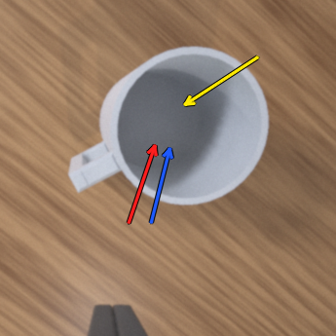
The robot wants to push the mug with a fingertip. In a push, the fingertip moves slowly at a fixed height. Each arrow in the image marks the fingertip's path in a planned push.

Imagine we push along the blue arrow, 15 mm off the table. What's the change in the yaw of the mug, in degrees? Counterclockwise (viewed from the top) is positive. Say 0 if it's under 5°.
13
